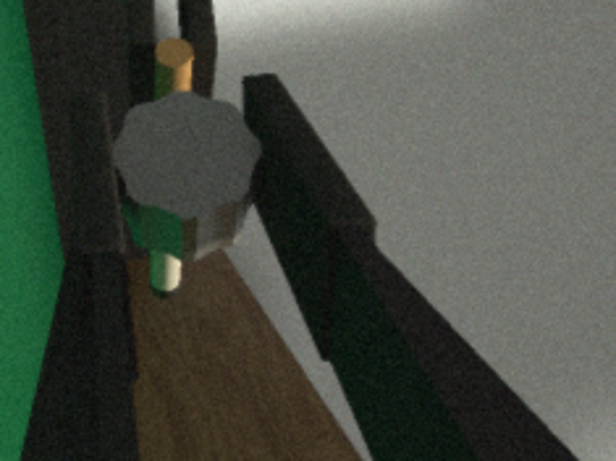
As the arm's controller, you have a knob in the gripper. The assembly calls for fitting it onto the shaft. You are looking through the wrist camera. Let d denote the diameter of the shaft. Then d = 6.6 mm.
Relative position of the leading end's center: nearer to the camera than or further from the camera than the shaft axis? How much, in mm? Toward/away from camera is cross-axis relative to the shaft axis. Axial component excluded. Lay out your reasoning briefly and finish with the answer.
Leading end at (184, 199), shaft at (173, 52)
Gap along the axis ≈ 0.6 mm
Pushed straight on, it lands at (184, 201)
Its miss has a component of 147.9 px nearer to the camera
Scale that way ≈ 5.02 px/mm
Offset = 147.9 / 5.02 = 29.5 mm
Answer: 29.5 mm nearer
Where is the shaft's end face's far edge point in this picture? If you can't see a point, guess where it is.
(174, 37)
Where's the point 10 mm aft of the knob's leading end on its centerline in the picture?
(185, 167)
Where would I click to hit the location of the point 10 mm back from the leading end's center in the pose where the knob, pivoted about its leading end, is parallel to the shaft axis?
(187, 169)
